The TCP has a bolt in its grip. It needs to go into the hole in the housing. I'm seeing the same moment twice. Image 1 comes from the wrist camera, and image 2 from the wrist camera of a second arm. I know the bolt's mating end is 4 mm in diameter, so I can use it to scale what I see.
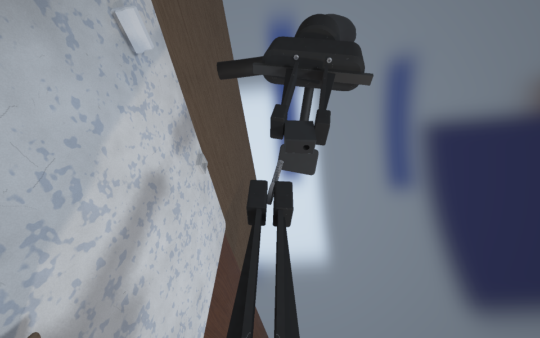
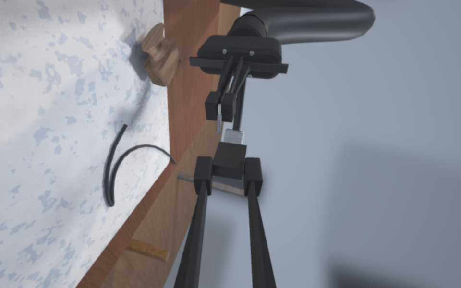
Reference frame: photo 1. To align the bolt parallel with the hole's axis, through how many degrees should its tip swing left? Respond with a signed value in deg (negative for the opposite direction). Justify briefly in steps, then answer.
Tip at (280, 161)
30 mm back along its center line: (270, 195)
If it were straight, that would be at (280, 197)
The difference has a component of 9.6 px left
At about 1.66 px/mm, that's 9.6 / 1.66 = 5.8 mm
Its tail end leans asin(5.8 / 30) = 11° that way, so its tip points right
Answer: 11
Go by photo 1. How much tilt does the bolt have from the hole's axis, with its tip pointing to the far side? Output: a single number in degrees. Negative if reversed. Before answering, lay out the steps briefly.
Tip at (280, 161)
30 mm back along its center line: (270, 195)
If it were straight, that would be at (280, 197)
The difference has a component of 0.7 px to the near side
At about 1.01 px/mm, that's 0.7 / 1.01 = 0.7 mm
Its tail end leans asin(0.7 / 30) = 1° that way, so its tip points to the far side
Answer: 1
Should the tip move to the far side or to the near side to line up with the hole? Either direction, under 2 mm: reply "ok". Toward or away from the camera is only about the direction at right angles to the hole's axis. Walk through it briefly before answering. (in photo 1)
Tip at (280, 161), hole at (306, 147)
Gap along the axis ≈ 8.2 mm
Pushed straight in, it lands at (280, 153)
Its miss has a component of 4.8 px to the far side
Scale that way ≈ 1.06 px/mm
Offset = 4.8 / 1.06 = 4.5 mm
Answer: near side
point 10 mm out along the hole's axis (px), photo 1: (307, 157)
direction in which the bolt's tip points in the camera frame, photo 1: [0.24, -0.70, 0.67]
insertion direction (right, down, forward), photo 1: [0.04, -0.72, 0.69]
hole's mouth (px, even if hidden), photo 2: (238, 149)
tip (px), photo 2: (218, 132)
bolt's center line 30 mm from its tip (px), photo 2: (219, 110)
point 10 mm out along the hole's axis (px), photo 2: (240, 140)
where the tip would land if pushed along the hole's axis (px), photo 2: (216, 139)
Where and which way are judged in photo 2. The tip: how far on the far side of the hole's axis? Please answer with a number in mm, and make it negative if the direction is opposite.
-3.6
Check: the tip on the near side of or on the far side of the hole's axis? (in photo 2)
near side
